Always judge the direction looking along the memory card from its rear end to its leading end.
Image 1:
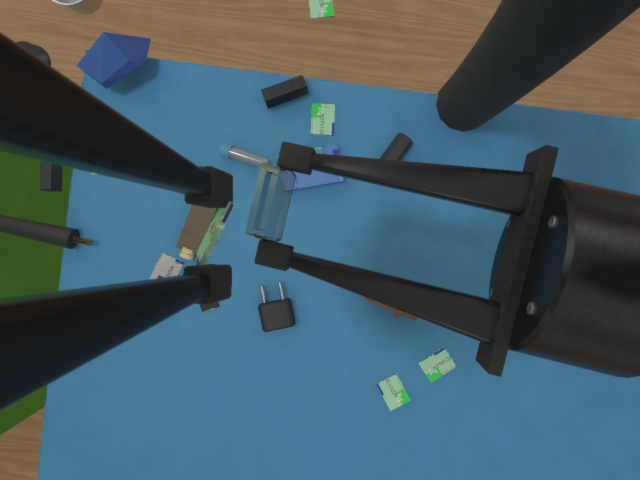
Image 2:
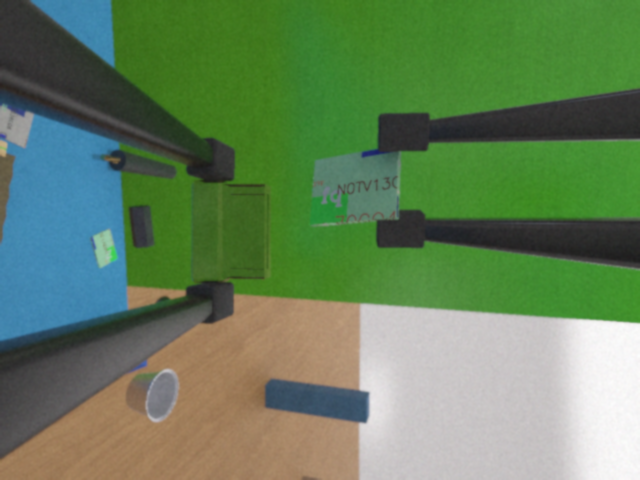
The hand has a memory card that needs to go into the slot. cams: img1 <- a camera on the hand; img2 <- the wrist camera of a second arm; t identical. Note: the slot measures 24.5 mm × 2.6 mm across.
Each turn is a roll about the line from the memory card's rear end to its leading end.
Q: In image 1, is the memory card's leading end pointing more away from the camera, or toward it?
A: Away
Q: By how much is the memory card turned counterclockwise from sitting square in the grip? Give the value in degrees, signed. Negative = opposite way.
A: -25
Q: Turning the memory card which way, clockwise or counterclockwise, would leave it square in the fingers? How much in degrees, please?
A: Counterclockwise, 25°
